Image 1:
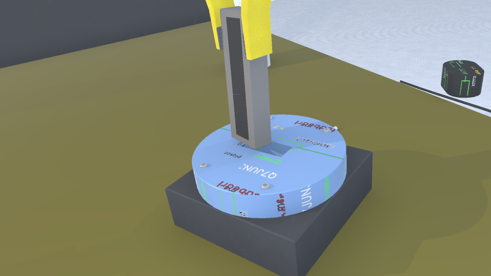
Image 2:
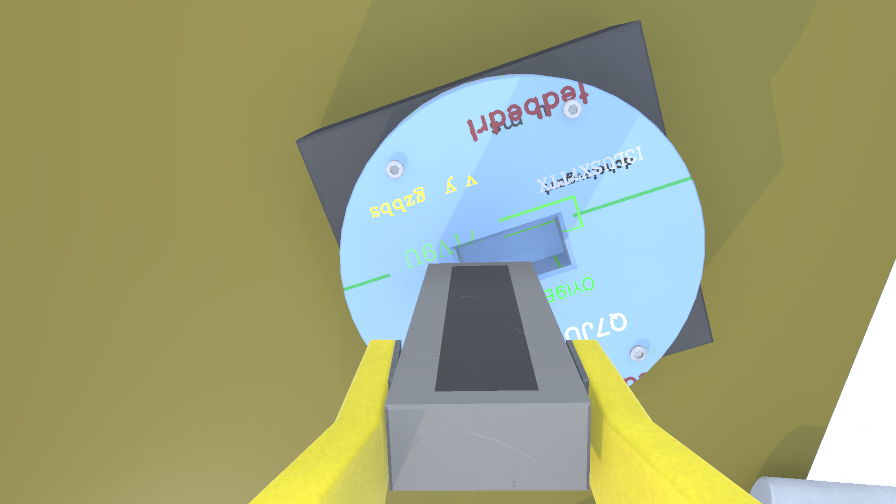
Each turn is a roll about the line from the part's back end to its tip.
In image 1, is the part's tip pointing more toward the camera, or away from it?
away

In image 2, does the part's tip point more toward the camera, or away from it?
away
